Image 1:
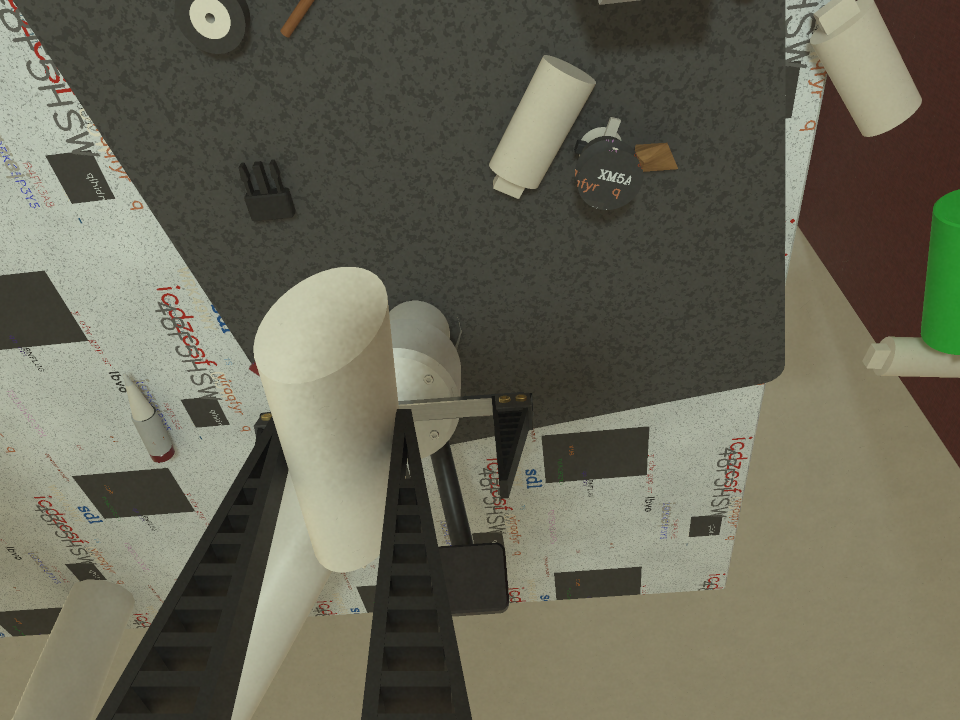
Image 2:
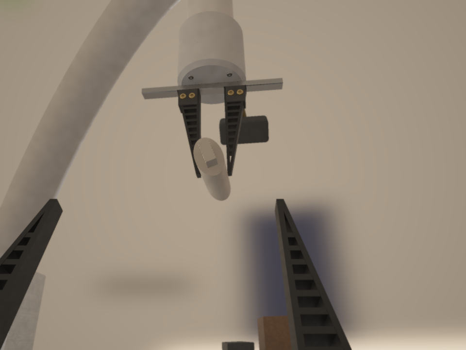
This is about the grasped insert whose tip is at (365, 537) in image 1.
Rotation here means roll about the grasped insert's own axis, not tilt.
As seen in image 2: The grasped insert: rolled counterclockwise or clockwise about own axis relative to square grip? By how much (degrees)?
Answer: 20° counterclockwise
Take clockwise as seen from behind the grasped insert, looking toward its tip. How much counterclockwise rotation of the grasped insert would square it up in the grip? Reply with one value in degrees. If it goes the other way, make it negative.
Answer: 20
